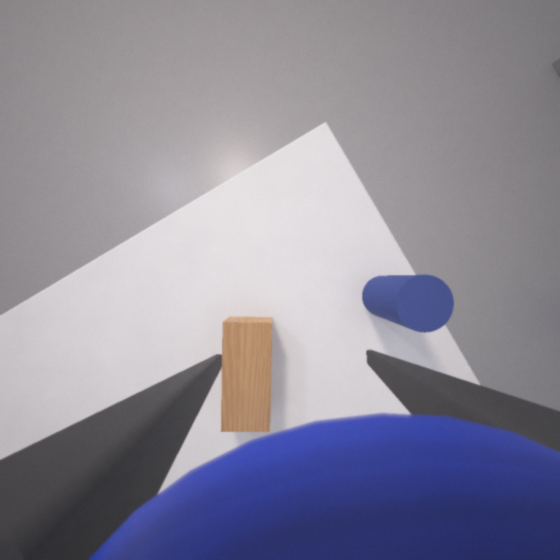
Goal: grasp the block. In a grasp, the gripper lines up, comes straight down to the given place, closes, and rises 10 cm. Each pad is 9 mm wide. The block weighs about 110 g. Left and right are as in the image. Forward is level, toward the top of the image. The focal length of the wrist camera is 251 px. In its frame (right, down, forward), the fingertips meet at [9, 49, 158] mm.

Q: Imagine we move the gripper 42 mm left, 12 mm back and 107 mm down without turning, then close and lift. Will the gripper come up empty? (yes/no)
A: no

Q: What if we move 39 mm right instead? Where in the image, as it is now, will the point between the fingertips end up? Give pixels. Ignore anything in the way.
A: [356, 358]

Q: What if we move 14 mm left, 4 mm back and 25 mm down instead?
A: [273, 352]

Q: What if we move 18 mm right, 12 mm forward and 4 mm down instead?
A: [321, 337]

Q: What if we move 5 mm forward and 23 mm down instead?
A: [292, 341]

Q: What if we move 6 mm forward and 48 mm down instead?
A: [290, 332]

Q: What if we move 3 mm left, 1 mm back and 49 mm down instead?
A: [286, 340]

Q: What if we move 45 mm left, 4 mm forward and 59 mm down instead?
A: [237, 332]
